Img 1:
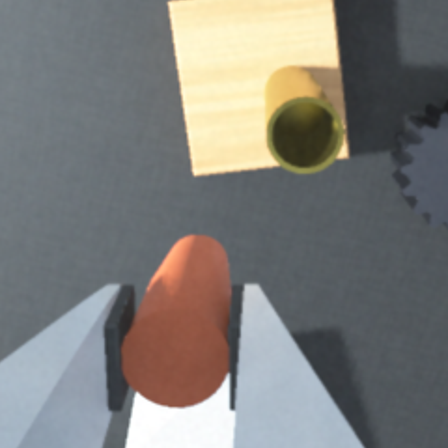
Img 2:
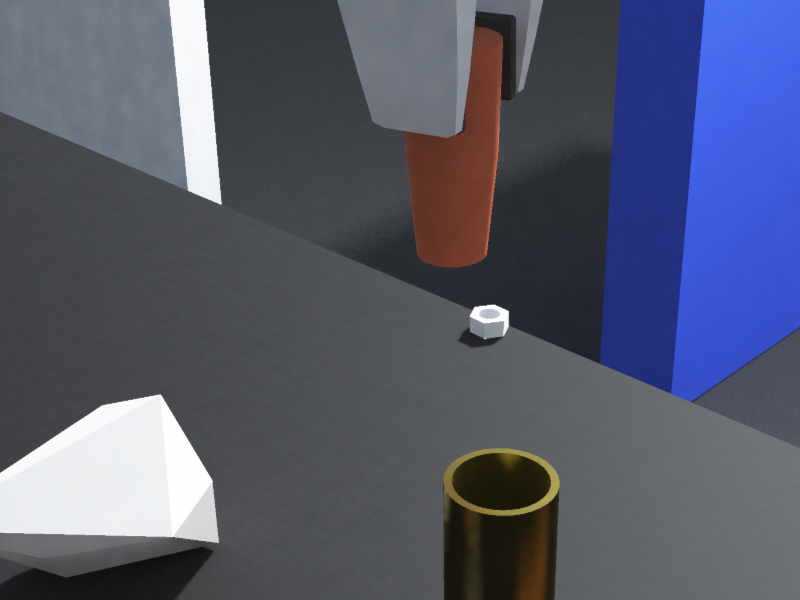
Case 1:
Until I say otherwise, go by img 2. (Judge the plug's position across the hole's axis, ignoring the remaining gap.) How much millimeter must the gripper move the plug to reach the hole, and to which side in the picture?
9 mm to the right

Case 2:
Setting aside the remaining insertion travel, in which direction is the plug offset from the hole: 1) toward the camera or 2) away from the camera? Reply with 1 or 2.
2

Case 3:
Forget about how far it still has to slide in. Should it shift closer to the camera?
Yes
